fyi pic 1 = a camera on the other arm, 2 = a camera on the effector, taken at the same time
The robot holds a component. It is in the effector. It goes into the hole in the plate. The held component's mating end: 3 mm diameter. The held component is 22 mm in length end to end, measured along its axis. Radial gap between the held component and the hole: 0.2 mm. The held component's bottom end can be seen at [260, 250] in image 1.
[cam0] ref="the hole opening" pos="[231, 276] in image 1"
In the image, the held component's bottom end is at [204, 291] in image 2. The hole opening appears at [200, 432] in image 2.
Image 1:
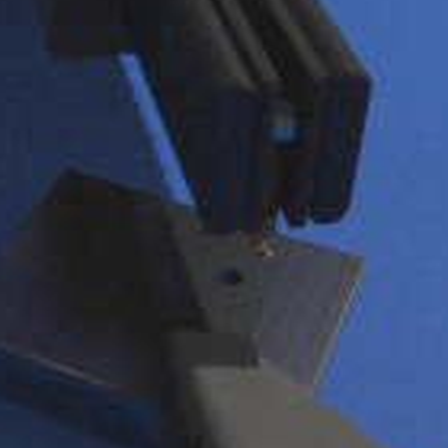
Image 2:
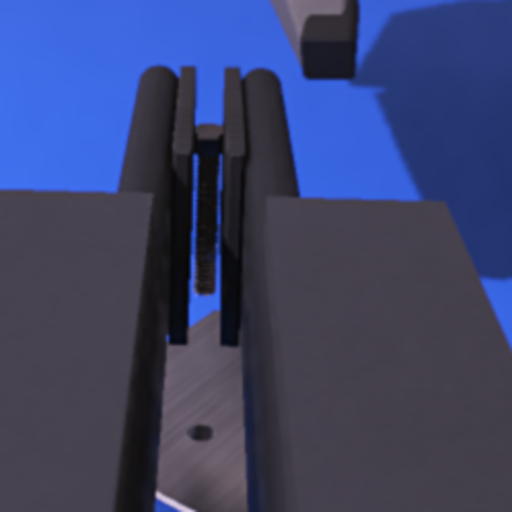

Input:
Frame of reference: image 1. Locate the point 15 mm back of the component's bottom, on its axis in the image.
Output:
[272, 157]
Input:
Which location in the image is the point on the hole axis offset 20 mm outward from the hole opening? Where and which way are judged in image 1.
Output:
[243, 165]
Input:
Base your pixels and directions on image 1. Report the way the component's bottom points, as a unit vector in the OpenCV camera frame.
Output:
[0.03, 0.80, 0.60]
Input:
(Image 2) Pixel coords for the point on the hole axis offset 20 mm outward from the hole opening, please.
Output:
[205, 284]
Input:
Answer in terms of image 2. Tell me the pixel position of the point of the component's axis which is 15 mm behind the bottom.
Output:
[207, 182]
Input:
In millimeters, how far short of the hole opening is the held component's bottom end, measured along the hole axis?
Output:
13.8 mm
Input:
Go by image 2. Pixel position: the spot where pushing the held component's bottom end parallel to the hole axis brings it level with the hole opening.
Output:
[202, 387]
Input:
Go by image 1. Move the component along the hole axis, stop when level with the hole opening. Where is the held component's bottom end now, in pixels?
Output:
[251, 326]
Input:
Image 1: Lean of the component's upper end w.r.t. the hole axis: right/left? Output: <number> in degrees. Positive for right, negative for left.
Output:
0.0
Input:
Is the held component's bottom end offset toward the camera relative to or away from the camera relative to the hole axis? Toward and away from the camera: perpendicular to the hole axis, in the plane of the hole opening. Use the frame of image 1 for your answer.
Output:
Toward
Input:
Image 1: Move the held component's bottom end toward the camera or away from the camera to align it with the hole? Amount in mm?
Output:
9.0 mm away
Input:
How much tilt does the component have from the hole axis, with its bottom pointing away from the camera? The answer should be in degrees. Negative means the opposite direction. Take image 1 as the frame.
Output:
0.0
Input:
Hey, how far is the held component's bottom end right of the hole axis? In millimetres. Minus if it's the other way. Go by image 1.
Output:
+3.4
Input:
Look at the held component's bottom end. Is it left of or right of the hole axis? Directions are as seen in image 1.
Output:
Right
